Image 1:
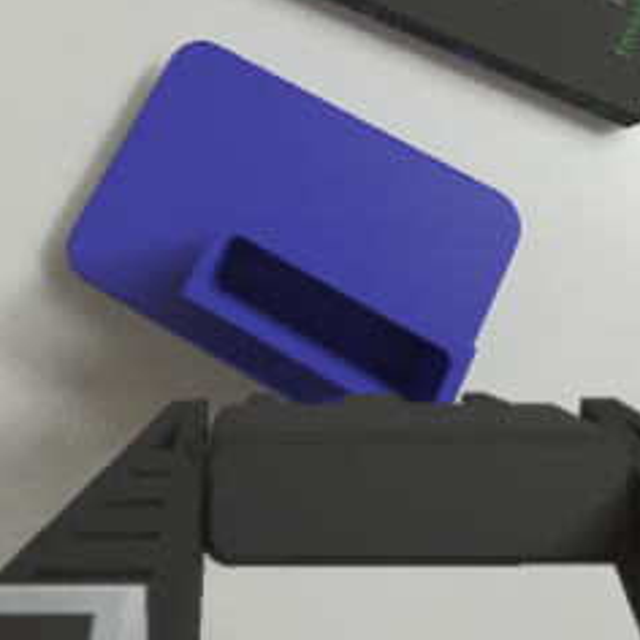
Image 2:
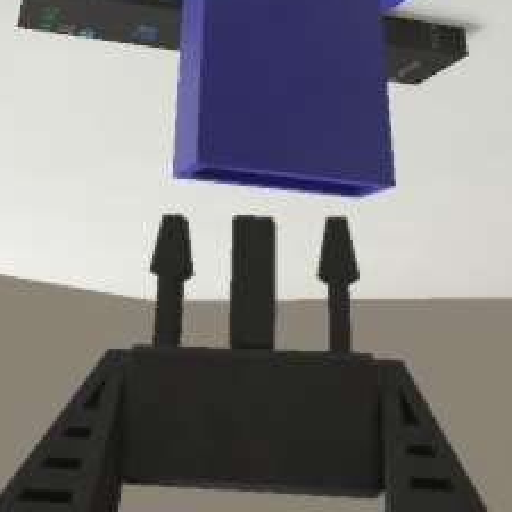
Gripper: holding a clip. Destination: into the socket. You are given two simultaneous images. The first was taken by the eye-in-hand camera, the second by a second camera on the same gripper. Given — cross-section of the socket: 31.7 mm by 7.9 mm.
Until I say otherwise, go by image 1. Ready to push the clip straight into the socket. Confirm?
No. Roll the clip 29 degrees clockwise, as seen from its rear end. Shift the clip 4.1 mm left and 10.5 mm up in the image. Then push it straight in.
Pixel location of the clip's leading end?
[369, 423]
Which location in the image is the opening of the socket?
[327, 321]
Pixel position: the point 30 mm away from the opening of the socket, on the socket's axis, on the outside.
[346, 340]
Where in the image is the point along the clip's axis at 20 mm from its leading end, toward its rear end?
[395, 462]
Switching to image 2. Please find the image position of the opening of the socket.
[284, 182]
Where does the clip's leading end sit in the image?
[255, 219]
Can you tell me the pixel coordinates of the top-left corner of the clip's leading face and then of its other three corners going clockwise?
[161, 213], [347, 216], [346, 224], [170, 221]
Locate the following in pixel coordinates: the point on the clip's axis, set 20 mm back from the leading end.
[252, 368]
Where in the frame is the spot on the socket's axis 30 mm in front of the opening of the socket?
[286, 386]
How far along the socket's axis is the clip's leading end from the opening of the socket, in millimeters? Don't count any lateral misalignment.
7.8 mm
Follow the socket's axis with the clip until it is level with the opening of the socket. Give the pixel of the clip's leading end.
[255, 167]
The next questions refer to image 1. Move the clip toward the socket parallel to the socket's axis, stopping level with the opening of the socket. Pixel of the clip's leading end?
[363, 412]
